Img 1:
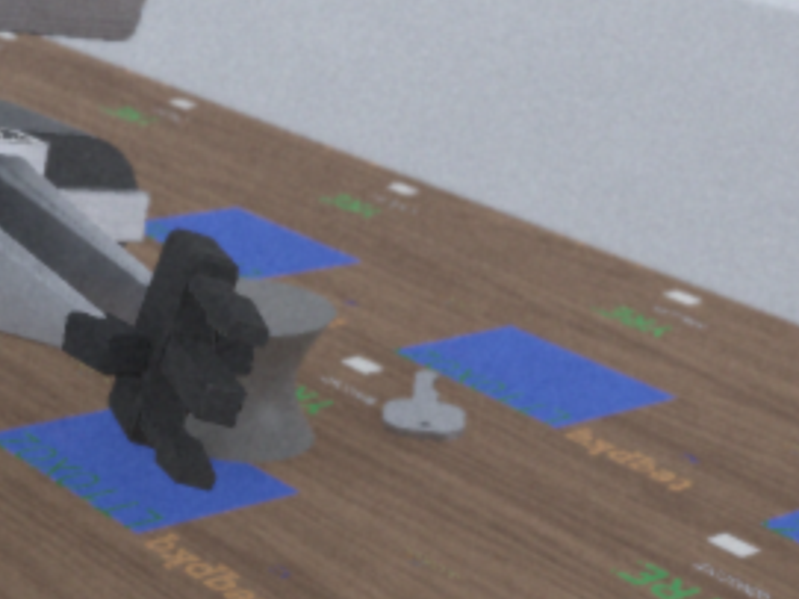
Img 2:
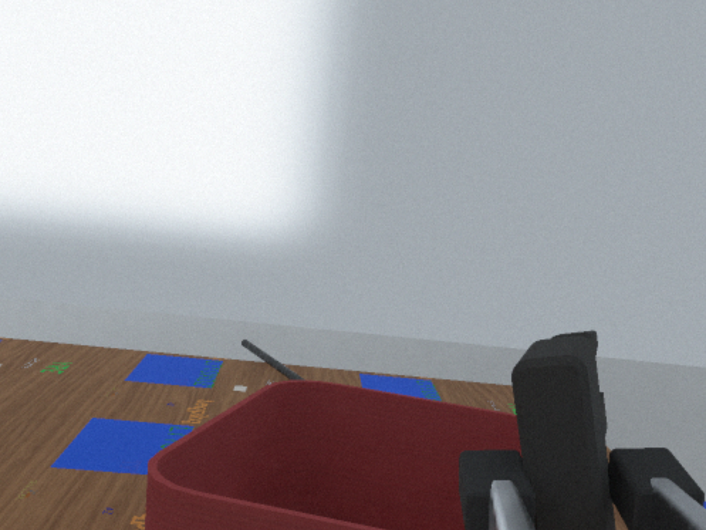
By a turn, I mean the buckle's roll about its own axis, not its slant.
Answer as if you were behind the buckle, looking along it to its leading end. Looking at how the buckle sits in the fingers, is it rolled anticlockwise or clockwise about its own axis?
Anticlockwise

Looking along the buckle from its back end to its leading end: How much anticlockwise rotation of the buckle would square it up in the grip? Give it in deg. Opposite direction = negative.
-8
